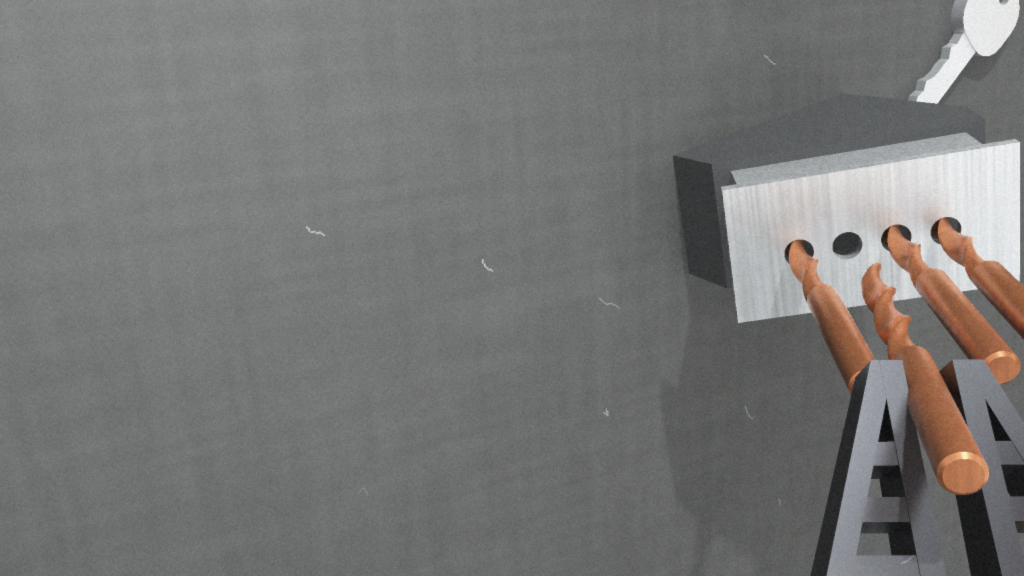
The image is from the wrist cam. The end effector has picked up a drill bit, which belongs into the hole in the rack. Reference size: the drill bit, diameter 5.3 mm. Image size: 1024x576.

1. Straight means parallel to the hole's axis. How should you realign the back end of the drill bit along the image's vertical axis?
Tilt it down

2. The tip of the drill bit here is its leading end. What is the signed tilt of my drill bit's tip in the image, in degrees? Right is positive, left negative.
7°

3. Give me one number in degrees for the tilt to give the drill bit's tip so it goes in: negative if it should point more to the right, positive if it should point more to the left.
+7°
